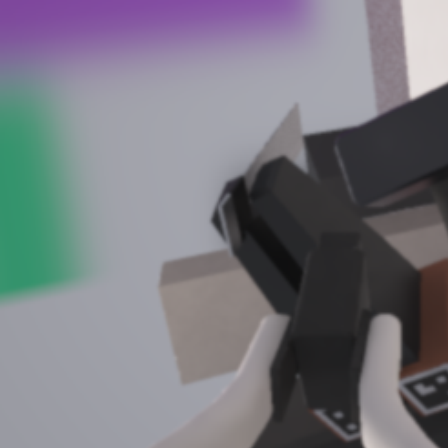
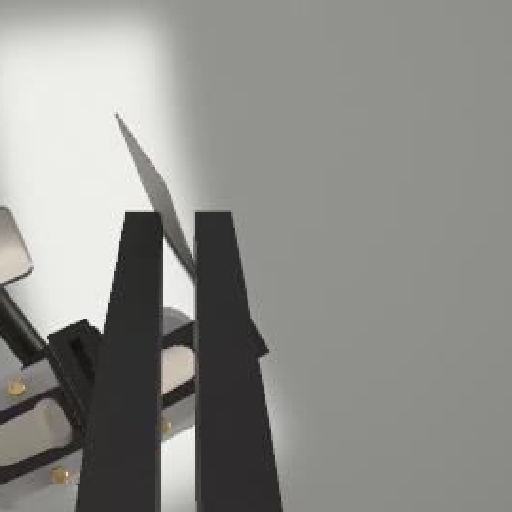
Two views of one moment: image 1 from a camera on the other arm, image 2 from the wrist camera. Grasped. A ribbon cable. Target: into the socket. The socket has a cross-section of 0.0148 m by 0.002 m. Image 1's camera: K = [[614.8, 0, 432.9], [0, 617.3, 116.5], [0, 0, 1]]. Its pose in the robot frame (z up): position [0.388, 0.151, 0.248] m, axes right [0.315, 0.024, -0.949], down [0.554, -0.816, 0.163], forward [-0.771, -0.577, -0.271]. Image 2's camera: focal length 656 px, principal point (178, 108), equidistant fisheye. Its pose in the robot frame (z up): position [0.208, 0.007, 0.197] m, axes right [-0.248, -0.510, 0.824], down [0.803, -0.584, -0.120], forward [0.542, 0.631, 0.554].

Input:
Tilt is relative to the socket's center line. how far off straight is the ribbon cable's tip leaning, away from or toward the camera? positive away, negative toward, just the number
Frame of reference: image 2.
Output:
+7°
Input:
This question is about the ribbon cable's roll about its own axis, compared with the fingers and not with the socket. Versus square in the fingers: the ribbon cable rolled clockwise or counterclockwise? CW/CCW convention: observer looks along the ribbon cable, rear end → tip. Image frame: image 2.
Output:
counterclockwise
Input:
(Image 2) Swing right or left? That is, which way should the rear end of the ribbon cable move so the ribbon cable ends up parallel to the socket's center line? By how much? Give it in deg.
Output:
right, 10 degrees
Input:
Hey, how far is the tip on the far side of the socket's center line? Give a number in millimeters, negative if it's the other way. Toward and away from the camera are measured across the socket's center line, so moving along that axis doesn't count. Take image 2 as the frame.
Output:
16
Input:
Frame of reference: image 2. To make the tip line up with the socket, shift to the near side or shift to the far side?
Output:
near side
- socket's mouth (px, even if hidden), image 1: (344, 267)
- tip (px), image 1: (225, 232)
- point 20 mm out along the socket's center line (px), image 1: (354, 200)
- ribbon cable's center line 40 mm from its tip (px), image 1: (300, 124)
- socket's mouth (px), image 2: (91, 374)
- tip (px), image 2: (188, 274)
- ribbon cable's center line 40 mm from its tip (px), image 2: (138, 146)
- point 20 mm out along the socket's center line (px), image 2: (72, 318)
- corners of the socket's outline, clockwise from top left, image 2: (67, 342), (78, 337), (117, 408), (106, 413)
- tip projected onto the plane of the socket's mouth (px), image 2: (188, 279)
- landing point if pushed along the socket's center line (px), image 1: (223, 238)
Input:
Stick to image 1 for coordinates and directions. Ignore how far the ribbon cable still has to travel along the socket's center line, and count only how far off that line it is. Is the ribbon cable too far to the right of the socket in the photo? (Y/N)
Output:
N
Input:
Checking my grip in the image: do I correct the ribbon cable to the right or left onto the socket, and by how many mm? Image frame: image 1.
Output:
Right, 25 mm
